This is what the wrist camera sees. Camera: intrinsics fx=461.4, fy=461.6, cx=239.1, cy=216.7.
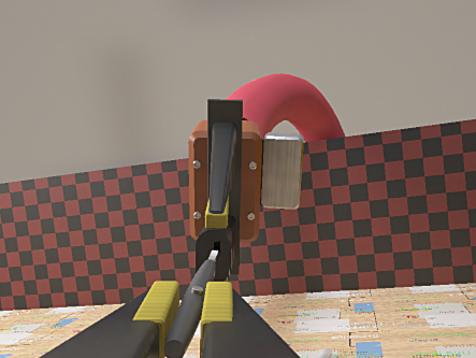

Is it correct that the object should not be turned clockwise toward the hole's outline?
Yes

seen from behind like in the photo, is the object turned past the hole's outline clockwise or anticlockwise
clockwise

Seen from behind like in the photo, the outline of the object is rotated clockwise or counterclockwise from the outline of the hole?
clockwise

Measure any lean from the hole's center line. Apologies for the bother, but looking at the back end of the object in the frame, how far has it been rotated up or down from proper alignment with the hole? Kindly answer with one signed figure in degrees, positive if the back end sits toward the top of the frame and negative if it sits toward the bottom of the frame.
-2°

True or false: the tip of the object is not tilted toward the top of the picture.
False

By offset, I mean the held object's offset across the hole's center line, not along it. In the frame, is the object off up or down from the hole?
up

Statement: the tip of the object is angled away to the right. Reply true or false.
true
